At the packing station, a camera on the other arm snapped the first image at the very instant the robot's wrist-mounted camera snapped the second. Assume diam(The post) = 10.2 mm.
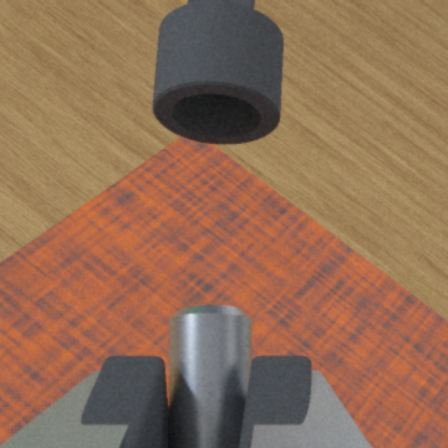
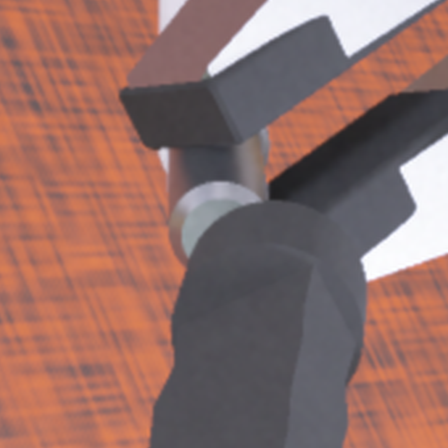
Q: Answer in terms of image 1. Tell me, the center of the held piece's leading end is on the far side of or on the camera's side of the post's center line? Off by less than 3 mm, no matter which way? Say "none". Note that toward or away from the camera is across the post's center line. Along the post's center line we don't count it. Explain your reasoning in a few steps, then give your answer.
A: Image 1: leading end at [216, 116], post at [210, 311]
Image 2: leading end at [276, 286], post at [221, 236]
Let g be the gap along the axis, d the offset away from image 1's camera, and s the offset to the right in image 1
s ≈ 0.8 mm
In image 1 it looks 24.1 mm out along the axis: 0.98 g - 0.19 d = 24.1
In image 2 it looks 4.4 mm across the axis (right is positive): -0.88 d - 0.48 s = 4.4
Solving: g = 23.5 mm, d = -5.4 mm
Answer: Camera's side
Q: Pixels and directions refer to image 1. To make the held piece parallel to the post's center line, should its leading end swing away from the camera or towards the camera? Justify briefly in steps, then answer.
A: Leading end at [216, 116]
10 mm back along its center line: [221, 46]
If it were straight, that would be at [216, 41]
The difference has a component of 3.7 px away from the camera
At about 3.67 px/mm, that's 3.7 / 3.67 = 1.0 mm
Its tail end leans asin(1.0 / 10) = 6° that way, so its leading end points towards the camera
Answer: Away
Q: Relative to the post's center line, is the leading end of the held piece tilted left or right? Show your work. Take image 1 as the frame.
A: Leading end at [216, 116]
10 mm back along its center line: [221, 46]
If it were straight, that would be at [216, 41]
The difference has a component of 4.9 px right
At about 7.98 px/mm, that's 4.9 / 7.98 = 0.6 mm
Its tail end leans asin(0.6 / 10) = 3° that way, so its leading end points left
Answer: Left
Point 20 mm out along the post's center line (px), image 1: [210, 158]
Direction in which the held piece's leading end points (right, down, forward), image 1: [-0.03, 0.96, -0.30]
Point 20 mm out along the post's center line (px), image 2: [227, 311]
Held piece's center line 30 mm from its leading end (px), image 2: [248, 431]
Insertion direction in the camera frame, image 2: [-0.12, -0.44, 0.89]
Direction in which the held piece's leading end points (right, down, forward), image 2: [0.00, -0.44, 0.90]
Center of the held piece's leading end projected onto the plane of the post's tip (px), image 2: [264, 201]
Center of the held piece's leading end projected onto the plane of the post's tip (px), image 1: [217, 302]
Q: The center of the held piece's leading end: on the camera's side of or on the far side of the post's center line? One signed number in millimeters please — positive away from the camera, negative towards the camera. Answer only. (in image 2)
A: -3.1
